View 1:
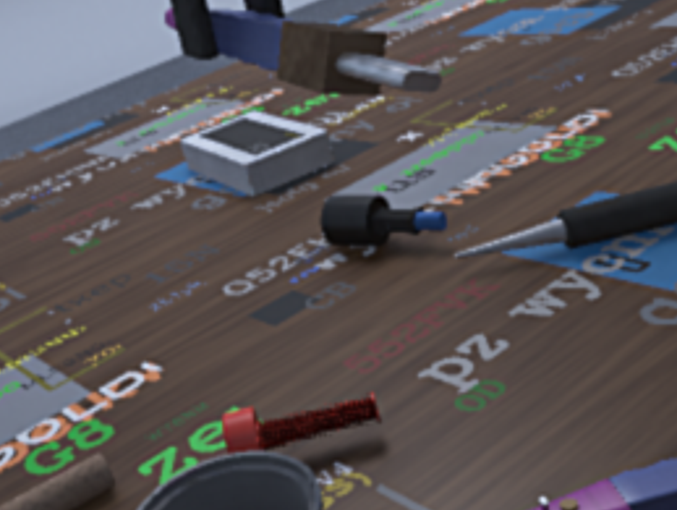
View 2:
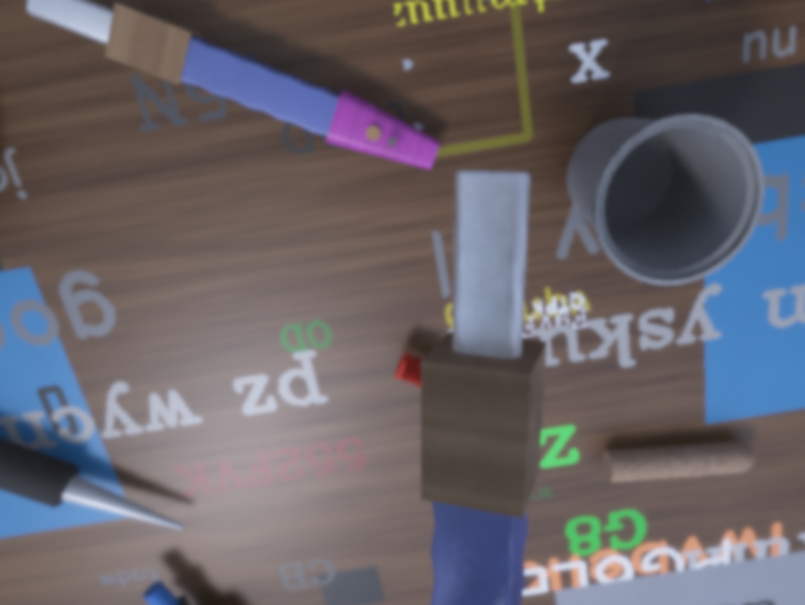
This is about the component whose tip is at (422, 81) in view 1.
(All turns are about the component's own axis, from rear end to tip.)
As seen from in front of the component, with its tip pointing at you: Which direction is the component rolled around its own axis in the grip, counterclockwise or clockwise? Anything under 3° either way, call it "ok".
Clockwise
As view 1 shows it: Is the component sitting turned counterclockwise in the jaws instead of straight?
No
